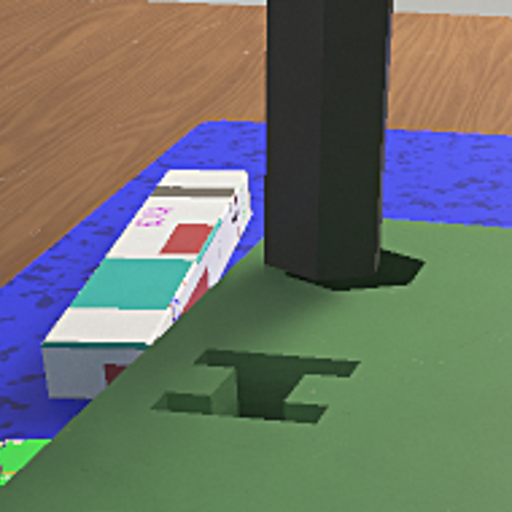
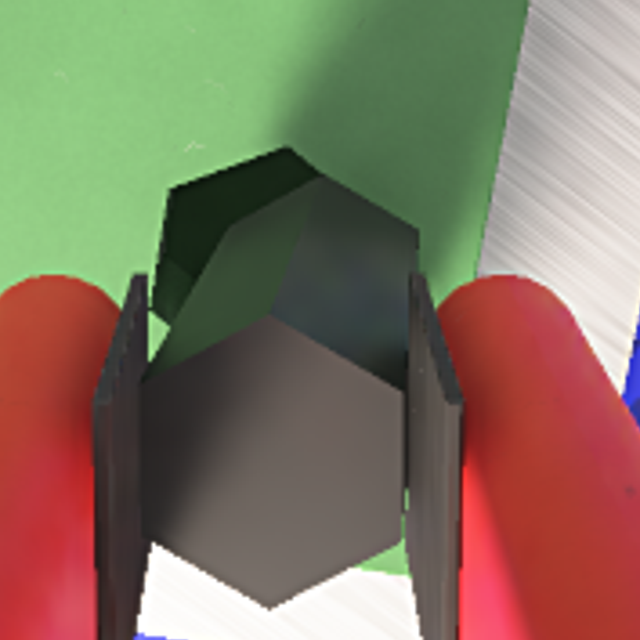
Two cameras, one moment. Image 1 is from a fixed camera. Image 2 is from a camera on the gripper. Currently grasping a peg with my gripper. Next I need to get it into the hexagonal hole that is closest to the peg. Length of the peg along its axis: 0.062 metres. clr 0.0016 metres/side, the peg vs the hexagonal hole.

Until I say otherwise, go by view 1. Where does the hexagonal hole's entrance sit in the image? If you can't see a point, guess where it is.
(356, 268)
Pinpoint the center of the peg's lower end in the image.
(323, 259)
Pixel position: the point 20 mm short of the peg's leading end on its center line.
(326, 146)
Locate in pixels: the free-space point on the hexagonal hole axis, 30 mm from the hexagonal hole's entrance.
(348, 94)
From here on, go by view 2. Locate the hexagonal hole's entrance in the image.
(266, 267)
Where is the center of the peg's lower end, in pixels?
(323, 281)
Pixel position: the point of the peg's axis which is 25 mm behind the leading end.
(305, 340)
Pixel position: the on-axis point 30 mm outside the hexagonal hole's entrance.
(264, 343)
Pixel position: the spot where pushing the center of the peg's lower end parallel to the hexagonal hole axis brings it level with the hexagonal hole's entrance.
(323, 278)
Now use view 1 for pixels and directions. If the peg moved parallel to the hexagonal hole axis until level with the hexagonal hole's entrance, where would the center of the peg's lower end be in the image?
(323, 265)
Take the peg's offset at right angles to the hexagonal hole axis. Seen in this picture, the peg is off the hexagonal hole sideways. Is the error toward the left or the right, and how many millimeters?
Toward the left, 5.7 mm
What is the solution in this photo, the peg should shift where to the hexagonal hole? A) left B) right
B
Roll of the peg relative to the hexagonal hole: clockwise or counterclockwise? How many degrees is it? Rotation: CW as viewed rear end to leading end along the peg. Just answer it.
10 degrees counterclockwise
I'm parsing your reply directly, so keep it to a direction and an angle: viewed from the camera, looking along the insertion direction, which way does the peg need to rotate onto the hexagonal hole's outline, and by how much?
clockwise 10°
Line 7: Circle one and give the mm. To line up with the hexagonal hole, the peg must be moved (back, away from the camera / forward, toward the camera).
Forward, toward the camera, 1.8 mm
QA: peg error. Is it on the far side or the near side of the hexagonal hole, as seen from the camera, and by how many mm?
Far side, 1.8 mm
